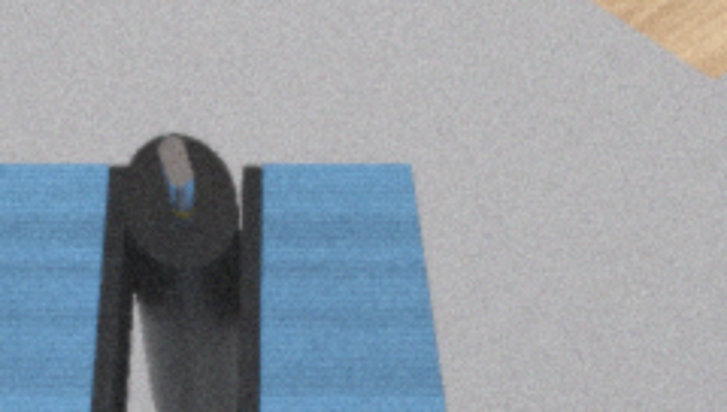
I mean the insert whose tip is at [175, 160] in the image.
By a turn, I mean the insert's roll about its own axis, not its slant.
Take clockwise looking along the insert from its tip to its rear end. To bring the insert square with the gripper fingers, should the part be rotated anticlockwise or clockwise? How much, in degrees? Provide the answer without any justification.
17° clockwise

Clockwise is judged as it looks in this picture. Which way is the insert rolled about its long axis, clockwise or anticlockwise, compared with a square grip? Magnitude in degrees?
17° anticlockwise

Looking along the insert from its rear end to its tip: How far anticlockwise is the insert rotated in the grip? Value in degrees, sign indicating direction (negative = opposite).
-17

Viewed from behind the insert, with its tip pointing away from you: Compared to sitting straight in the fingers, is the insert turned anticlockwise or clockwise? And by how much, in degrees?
17° clockwise

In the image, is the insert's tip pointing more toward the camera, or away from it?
toward
